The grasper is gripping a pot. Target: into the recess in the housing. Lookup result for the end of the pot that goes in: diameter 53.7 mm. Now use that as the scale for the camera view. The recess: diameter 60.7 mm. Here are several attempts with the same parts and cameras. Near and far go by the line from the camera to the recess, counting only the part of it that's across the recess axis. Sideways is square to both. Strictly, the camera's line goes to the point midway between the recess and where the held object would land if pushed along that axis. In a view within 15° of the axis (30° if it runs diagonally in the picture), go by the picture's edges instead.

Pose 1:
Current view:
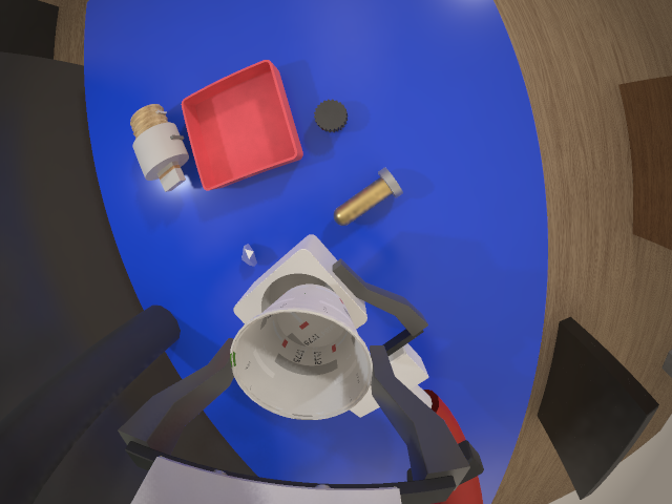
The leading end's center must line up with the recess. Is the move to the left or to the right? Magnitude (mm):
9 mm left
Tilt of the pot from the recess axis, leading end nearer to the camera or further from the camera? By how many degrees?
0°
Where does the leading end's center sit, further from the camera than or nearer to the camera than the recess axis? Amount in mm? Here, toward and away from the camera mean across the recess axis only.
1 mm further
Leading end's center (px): [311, 317]
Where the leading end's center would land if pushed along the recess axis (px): [311, 316]

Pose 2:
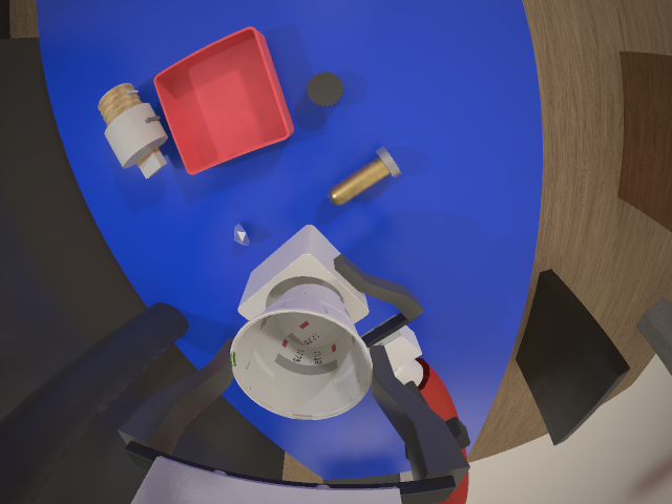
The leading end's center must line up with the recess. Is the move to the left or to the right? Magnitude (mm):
5 mm left
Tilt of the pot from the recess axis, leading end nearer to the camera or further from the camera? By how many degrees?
13° further
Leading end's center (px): [311, 317]
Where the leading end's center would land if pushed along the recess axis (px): [311, 309]

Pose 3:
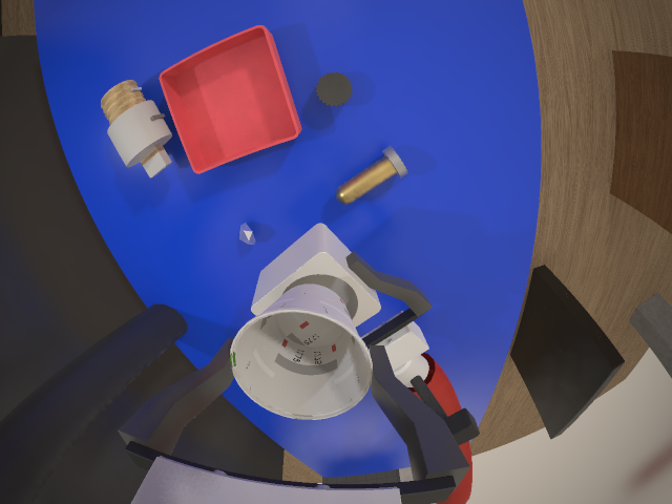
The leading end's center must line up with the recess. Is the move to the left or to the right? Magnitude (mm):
6 mm right
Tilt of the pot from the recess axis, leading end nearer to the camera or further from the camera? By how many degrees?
14° further
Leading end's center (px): [311, 317]
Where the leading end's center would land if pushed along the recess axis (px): [311, 307]

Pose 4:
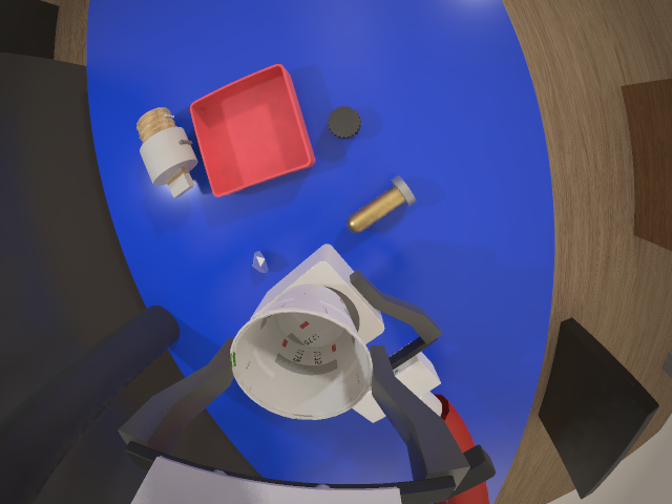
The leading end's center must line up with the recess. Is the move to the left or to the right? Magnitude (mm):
6 mm right
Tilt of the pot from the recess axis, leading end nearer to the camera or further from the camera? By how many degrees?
0°
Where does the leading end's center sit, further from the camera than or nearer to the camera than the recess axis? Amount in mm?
4 mm nearer
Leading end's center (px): [311, 317]
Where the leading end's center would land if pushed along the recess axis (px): [311, 317]

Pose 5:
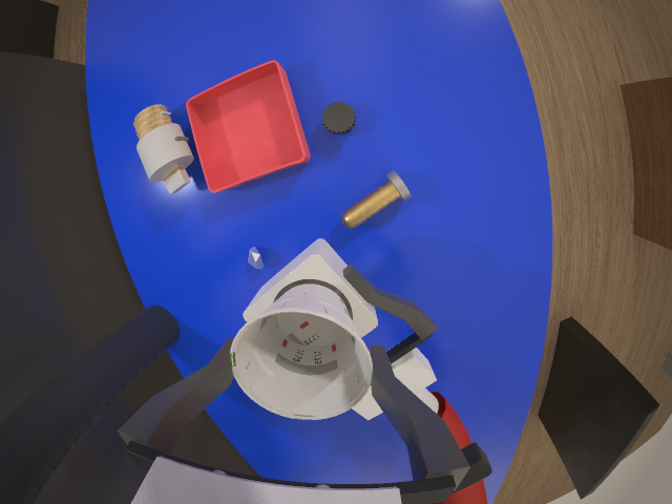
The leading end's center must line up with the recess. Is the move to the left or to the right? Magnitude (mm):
0 mm
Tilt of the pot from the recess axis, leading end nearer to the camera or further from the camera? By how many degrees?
0°
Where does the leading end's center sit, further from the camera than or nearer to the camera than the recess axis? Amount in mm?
0 mm
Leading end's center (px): [311, 317]
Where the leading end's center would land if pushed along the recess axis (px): [311, 317]

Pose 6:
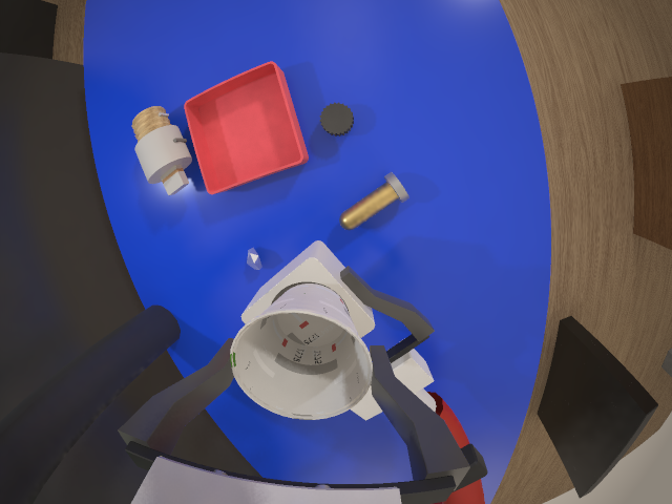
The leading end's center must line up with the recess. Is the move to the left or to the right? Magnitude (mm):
1 mm left
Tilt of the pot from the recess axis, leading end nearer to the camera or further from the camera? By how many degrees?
0°
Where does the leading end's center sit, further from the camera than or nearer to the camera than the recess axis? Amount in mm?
3 mm nearer
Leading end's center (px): [311, 317]
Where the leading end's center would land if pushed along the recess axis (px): [311, 316]

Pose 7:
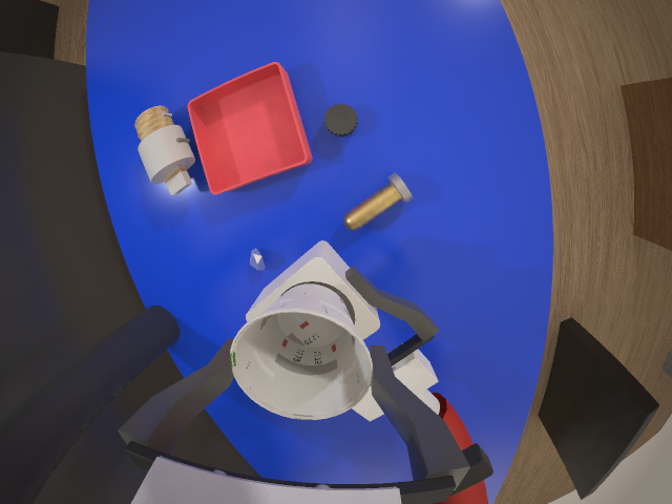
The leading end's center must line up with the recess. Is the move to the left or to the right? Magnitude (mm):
2 mm right
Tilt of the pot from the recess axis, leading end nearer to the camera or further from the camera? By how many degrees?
0°
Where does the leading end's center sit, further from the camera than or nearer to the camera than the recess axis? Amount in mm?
1 mm nearer
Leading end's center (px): [311, 317]
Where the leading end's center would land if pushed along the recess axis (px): [311, 317]

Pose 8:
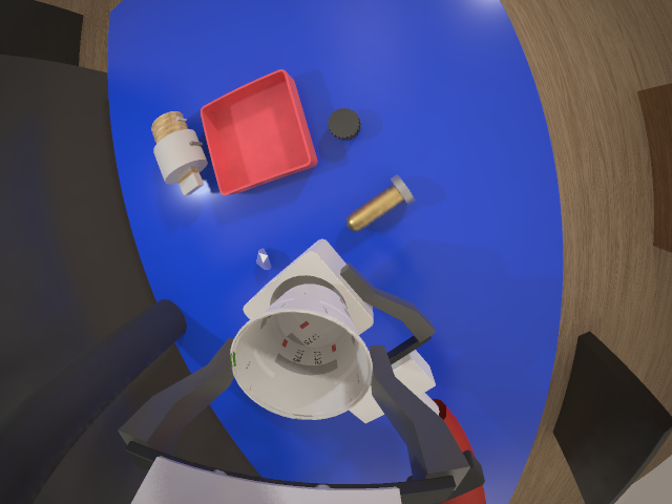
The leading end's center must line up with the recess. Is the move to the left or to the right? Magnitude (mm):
4 mm left
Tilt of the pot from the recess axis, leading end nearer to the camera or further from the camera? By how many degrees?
0°
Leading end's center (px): [311, 317]
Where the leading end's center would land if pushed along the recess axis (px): [312, 314]
